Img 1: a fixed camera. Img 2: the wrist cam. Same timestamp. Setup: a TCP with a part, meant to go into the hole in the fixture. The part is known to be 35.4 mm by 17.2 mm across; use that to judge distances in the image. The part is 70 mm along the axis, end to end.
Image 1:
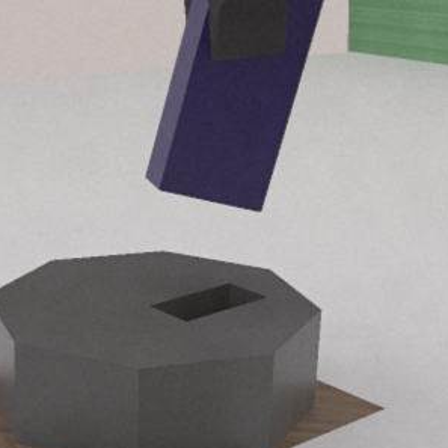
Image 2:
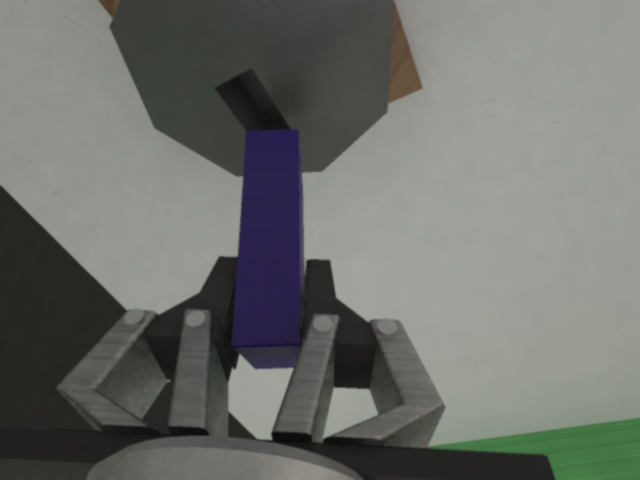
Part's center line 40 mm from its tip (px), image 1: (237, 73)
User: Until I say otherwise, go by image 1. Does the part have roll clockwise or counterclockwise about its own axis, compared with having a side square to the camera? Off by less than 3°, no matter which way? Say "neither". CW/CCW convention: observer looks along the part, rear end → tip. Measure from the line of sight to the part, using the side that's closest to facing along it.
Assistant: Counterclockwise
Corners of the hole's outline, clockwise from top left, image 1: (148, 305), (229, 282), (267, 297), (186, 321)
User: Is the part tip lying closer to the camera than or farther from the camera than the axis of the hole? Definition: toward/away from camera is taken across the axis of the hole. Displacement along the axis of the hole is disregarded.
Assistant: Farther
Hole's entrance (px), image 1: (209, 301)
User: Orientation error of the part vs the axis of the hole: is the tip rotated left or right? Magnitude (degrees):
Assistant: Left, 14°
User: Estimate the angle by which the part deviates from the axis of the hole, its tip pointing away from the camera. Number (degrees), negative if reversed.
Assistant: -6
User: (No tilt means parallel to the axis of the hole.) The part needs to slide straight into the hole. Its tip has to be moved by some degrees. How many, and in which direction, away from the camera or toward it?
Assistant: 6 degrees, away from the camera.
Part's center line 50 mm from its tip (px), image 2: (275, 292)
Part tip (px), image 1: (202, 195)
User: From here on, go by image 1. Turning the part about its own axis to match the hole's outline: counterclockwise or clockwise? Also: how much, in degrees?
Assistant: Counterclockwise, 26°
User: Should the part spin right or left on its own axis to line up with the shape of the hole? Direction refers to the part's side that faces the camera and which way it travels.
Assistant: Right
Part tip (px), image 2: (277, 162)
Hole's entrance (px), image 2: (258, 115)
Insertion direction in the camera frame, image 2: [0.00, -0.75, 0.66]
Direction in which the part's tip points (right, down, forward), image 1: [-0.26, 0.92, 0.29]
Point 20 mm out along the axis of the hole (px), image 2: (252, 142)
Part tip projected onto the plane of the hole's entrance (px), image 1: (199, 290)
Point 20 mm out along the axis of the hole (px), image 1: (211, 242)
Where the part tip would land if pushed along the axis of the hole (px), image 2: (282, 114)
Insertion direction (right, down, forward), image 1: [-0.02, 0.92, 0.39]
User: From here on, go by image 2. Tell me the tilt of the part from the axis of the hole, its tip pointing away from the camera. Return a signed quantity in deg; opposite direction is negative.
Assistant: -14
